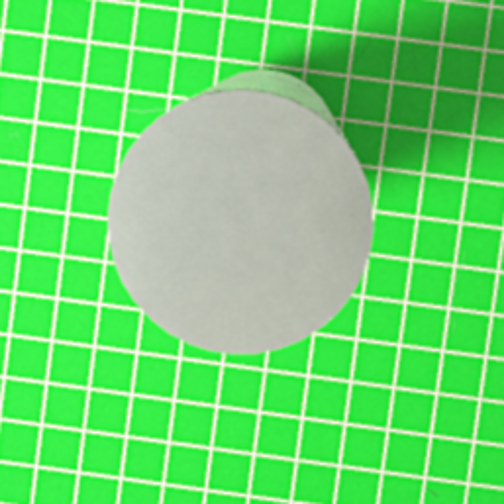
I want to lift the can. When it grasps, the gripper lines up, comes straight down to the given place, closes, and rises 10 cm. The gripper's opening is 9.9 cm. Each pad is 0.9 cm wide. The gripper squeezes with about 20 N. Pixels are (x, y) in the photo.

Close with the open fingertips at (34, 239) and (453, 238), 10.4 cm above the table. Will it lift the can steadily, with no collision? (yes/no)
yes
